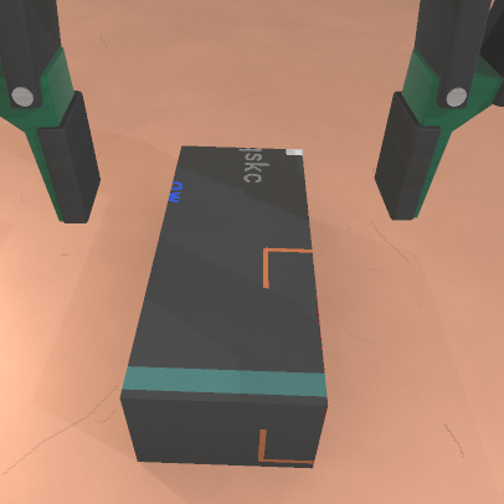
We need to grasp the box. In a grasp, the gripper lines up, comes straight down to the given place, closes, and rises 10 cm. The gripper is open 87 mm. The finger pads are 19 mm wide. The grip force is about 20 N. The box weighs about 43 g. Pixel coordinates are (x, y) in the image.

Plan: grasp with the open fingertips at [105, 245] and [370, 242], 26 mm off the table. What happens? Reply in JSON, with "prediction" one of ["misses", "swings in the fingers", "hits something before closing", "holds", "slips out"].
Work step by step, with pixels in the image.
Way in: clear.
The fingers overlap it by 6 mm from their tips.
Width at the pads: 48 mm
Once gripped, the pads press on it head-on.
Weight: about 43 g
Center of mass: [234, 276], 5 mm horizontally from the middle of where it's gripped
The pads can hold that.
Answer: {"prediction": "holds"}
